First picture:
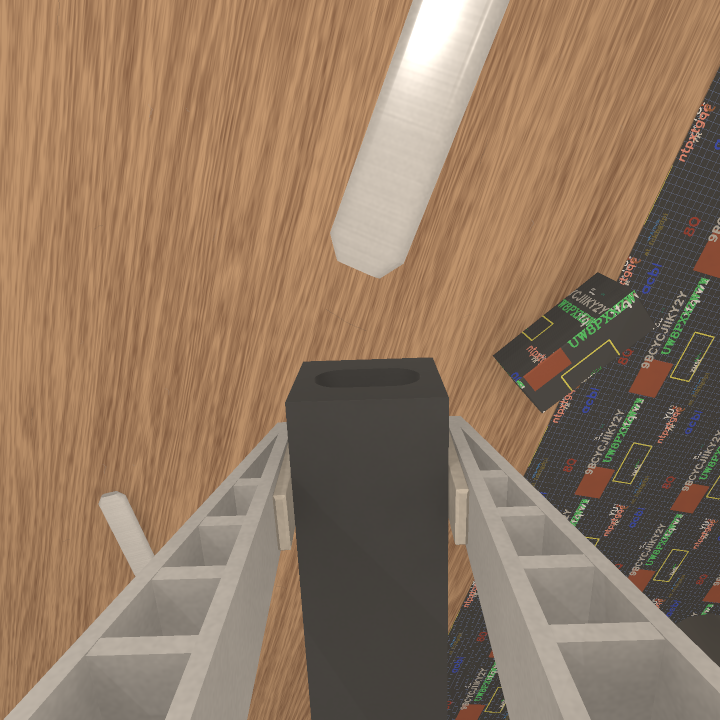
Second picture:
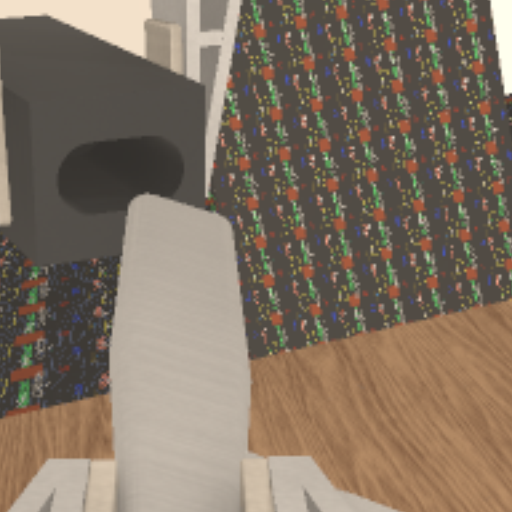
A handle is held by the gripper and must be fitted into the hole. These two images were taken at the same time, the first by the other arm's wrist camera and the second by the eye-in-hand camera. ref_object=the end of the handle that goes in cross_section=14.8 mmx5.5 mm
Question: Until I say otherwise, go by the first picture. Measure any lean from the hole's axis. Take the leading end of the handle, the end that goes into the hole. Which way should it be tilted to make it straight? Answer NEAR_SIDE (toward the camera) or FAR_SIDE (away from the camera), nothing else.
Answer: NEAR_SIDE

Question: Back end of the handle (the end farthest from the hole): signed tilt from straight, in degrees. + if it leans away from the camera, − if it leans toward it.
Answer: -2°

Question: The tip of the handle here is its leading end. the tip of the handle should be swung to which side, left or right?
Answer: right

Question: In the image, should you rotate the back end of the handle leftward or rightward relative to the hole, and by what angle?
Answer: Leftward, 23°

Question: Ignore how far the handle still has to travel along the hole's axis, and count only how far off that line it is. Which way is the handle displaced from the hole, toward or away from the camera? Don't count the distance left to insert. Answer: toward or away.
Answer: away

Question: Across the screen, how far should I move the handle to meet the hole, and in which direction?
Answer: 0.8 mm to the right

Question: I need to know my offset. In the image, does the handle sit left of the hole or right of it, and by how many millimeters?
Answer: Left of it, 0.8 mm

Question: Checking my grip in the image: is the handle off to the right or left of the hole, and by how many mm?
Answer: Left, 0.8 mm
